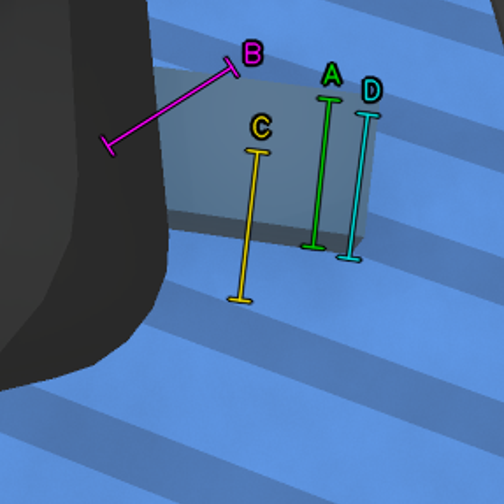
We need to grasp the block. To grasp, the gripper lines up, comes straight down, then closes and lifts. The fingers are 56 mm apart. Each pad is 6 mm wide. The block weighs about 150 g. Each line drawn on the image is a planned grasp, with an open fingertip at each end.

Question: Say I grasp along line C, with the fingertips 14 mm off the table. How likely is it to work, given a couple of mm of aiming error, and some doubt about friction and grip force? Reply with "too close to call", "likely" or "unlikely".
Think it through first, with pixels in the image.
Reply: Open fingertips: (239, 300) and (257, 151)
Way in: a finger hits the block at (242, 118).
Answer: unlikely
